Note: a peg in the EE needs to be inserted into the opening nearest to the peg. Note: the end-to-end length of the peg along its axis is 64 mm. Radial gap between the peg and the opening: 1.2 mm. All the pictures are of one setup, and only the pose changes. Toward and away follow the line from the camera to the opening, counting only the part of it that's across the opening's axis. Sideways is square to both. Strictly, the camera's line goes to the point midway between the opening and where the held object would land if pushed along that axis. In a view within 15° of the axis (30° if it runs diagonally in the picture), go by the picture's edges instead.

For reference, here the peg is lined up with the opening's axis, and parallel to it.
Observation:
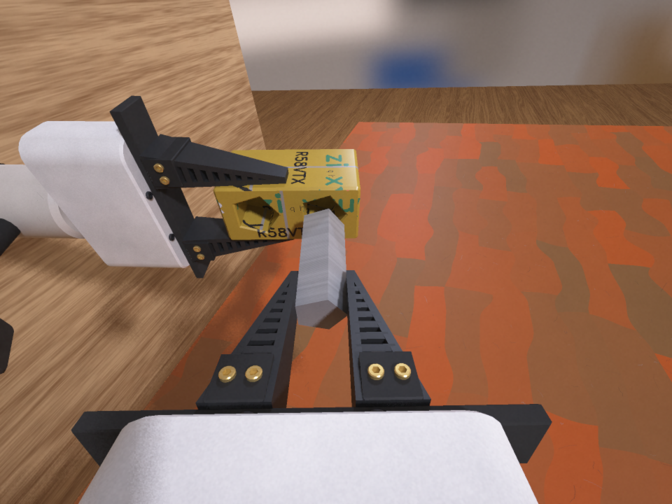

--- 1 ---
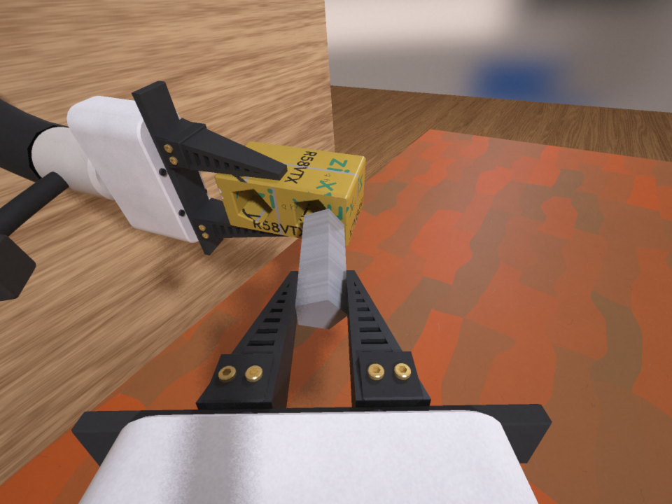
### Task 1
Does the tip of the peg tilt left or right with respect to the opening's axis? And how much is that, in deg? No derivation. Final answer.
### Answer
Left, 15°

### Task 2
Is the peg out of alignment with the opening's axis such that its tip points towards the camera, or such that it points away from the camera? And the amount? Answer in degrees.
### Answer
Away, 6°

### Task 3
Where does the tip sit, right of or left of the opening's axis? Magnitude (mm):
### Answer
Right, 7.6 mm

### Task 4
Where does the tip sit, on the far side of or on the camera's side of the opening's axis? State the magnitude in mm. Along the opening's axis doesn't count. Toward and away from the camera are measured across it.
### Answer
Camera's side, 3.3 mm
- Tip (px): [322, 225]

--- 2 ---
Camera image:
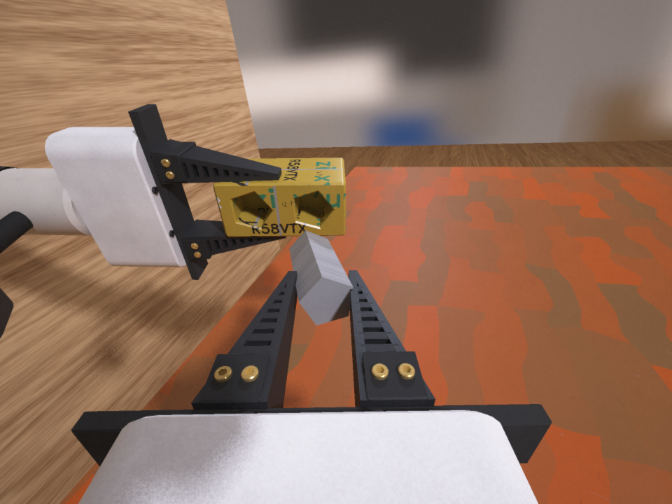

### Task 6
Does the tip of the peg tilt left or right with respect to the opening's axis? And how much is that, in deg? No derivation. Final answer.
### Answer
Left, 9°

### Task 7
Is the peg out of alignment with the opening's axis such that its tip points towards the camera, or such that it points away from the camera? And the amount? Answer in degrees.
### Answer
Away, 15°

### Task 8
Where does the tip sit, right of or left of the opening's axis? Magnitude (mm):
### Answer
Right, 1.2 mm

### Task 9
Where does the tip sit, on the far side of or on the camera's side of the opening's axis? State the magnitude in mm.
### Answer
Far side, 12.5 mm
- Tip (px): [310, 249]

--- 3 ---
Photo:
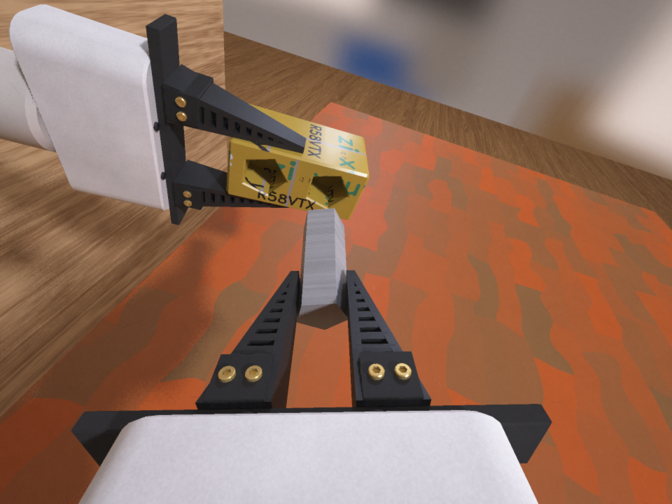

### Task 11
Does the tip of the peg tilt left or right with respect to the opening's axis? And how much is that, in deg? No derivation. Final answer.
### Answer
0°

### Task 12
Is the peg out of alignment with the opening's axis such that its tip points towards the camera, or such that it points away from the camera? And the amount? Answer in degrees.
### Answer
Away, 1°

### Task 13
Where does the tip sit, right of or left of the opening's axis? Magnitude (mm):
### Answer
Left, 2.5 mm

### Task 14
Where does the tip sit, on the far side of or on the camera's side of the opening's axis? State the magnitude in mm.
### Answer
Camera's side, 0.1 mm
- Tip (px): [323, 222]

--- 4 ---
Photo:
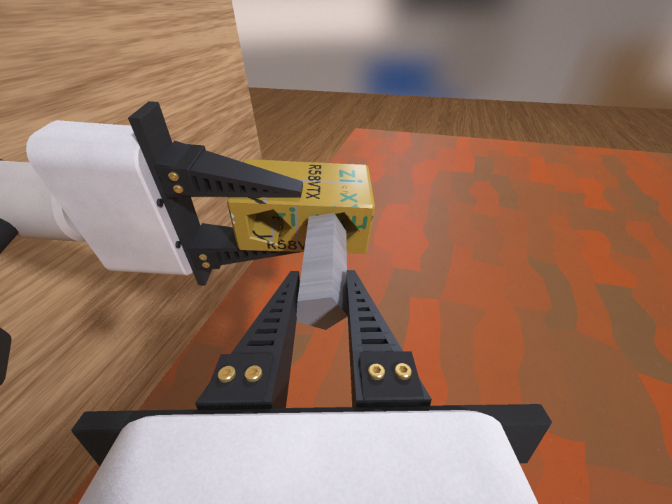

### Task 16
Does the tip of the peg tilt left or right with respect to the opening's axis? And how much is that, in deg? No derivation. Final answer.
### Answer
Right, 1°

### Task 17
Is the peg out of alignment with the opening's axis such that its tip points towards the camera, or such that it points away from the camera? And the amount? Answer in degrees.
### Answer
Away, 4°

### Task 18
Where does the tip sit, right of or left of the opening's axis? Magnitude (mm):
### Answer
Left, 6.2 mm

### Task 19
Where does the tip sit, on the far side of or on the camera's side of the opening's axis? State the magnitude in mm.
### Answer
Camera's side, 3.8 mm
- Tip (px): [325, 228]

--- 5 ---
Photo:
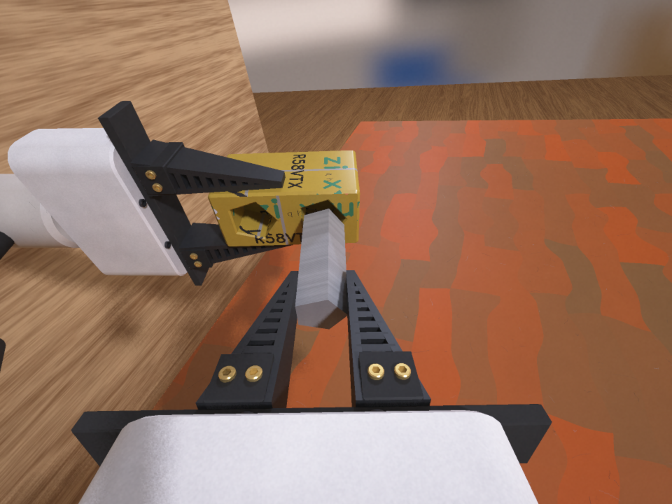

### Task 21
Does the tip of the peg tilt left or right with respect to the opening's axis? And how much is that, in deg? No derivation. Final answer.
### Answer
0°

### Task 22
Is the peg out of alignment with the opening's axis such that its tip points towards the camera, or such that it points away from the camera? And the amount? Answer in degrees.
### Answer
0°

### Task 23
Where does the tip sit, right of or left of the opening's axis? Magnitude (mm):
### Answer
Right, 0.7 mm

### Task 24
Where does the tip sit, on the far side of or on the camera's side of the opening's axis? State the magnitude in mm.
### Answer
Far side, 2.2 mm
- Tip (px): [322, 225]

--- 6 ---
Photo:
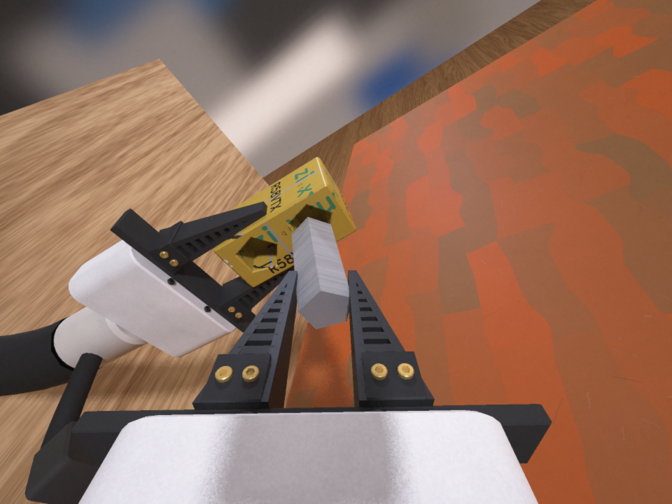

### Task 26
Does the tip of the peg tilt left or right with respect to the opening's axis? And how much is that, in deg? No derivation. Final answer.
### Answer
0°

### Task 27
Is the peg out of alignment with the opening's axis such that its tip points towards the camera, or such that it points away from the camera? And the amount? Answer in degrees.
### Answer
0°

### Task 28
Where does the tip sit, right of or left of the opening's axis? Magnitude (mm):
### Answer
Left, 0.8 mm

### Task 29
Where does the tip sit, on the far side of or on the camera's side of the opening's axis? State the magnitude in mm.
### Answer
Far side, 0.6 mm
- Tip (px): [312, 234]

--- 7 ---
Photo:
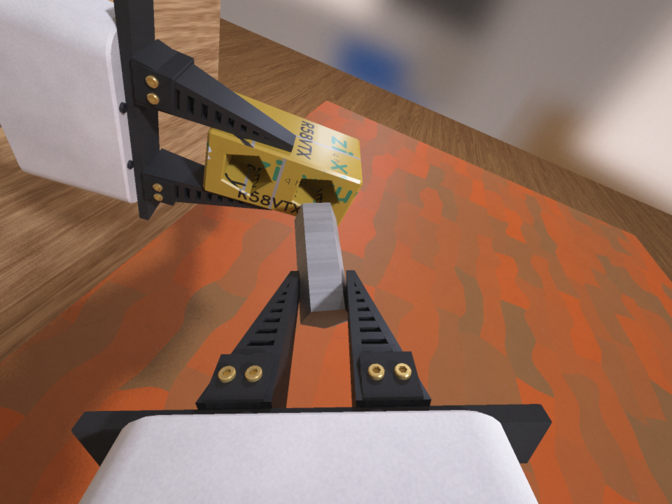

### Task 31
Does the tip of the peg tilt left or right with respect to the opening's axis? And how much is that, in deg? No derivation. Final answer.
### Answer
Left, 8°

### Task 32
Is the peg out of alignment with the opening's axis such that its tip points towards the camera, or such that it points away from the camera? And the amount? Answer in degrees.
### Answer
Towards, 7°

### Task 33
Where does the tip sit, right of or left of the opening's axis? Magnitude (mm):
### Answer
Right, 0.9 mm

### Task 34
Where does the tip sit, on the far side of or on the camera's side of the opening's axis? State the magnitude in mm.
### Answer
Far side, 3.0 mm
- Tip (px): [315, 215]
